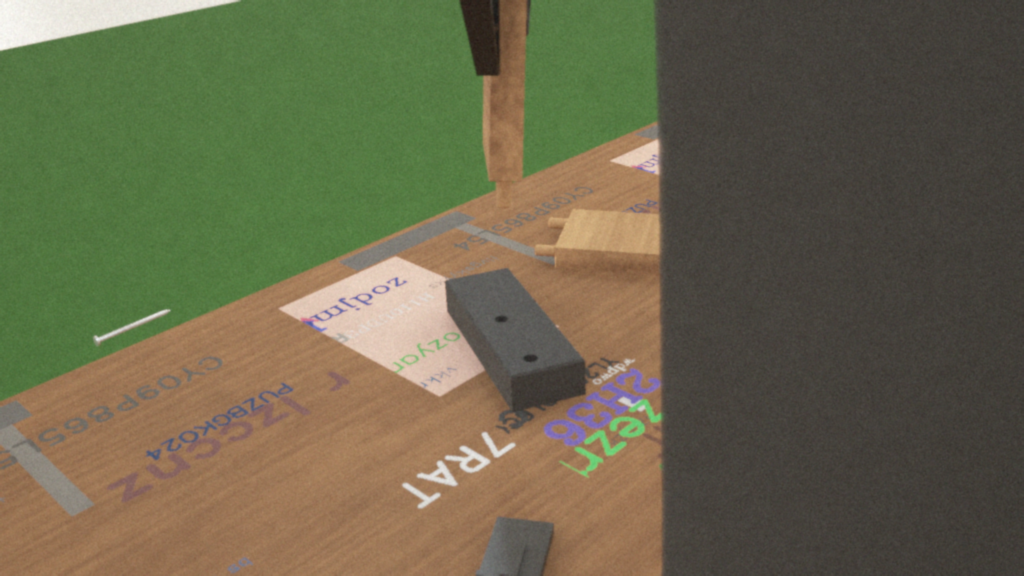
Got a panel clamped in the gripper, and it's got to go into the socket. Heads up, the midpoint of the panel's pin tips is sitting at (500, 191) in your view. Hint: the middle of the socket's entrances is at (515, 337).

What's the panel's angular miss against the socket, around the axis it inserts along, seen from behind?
16 degrees clockwise

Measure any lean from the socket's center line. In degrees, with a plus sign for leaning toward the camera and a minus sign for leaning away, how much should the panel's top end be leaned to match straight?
+4°

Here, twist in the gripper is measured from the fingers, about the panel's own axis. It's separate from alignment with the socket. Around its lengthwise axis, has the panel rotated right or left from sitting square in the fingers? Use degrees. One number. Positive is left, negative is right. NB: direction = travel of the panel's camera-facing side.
-15

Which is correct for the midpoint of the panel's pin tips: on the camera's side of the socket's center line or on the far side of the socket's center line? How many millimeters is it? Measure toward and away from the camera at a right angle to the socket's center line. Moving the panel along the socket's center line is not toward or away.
3 mm to the camera's side

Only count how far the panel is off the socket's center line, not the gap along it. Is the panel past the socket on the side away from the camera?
No

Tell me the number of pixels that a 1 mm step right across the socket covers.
2.4

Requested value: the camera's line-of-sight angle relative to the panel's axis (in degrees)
72

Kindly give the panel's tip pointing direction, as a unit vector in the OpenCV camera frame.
[-0.02, 0.91, 0.41]

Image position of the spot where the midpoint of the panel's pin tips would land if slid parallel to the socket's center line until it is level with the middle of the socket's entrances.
(508, 342)
